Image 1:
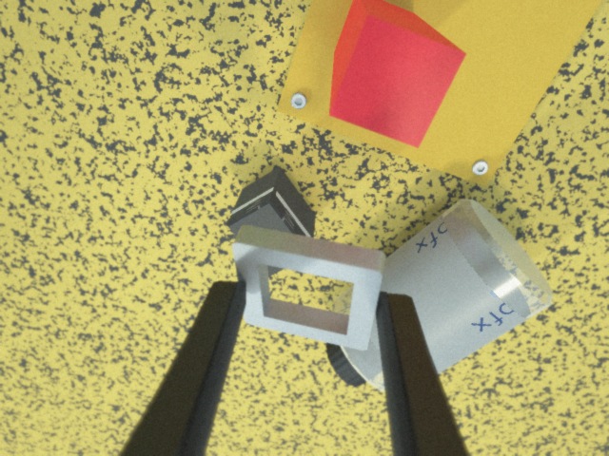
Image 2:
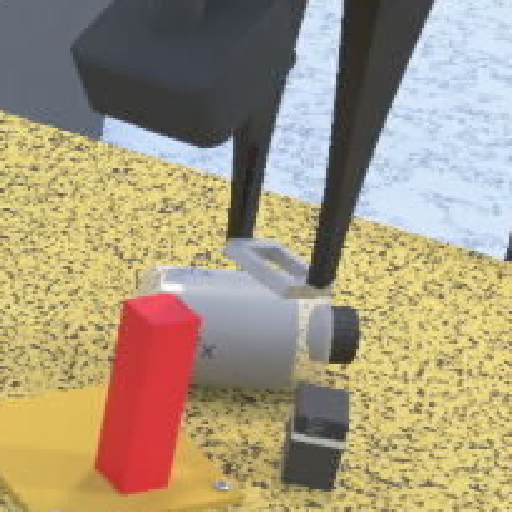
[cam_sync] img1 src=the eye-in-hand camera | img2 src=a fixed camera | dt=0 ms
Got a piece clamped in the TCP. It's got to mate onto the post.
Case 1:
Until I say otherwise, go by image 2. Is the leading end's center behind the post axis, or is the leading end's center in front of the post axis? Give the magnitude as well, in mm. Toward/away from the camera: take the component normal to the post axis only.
Behind, 23.1 mm
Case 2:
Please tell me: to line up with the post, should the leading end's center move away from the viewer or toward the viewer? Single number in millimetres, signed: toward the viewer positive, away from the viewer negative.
23.1
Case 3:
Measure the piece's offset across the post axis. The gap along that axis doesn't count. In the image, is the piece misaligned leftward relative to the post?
No
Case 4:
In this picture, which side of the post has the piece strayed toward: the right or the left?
It has strayed toward the right.
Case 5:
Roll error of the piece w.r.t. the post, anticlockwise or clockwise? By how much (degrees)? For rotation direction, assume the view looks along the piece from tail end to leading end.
Anticlockwise, 16 degrees
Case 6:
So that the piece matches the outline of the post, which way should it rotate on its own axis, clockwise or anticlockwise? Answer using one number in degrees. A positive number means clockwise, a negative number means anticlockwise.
16
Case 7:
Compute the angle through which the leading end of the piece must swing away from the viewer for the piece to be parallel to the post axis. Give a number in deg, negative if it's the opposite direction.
8
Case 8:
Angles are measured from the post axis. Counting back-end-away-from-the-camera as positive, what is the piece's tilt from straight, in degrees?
8 degrees
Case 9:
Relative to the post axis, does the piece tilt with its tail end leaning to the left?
No
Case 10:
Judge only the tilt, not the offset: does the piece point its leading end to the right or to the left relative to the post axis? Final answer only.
Left
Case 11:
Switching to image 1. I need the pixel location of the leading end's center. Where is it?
(310, 281)
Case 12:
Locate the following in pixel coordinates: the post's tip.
(394, 85)
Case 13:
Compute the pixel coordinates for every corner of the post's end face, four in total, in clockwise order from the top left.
(367, 14), (466, 53), (418, 148), (328, 115)
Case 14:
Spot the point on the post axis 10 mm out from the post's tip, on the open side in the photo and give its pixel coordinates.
(401, 102)
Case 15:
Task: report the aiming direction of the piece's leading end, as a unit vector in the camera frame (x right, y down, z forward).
[0.25, -0.70, 0.67]
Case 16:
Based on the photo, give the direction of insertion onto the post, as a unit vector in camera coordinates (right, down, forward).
[0.07, -0.51, 0.86]
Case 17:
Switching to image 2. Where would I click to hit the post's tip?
(162, 308)
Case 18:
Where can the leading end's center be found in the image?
(274, 275)
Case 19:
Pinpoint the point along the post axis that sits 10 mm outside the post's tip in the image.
(168, 279)
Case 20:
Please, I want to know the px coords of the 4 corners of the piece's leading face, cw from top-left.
(219, 251), (266, 252), (329, 298), (283, 299)
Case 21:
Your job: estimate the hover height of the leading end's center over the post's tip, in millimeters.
6.6 mm
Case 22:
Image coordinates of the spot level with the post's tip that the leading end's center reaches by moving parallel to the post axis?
(270, 294)
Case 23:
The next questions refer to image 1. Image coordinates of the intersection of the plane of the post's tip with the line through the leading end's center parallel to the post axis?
(312, 261)
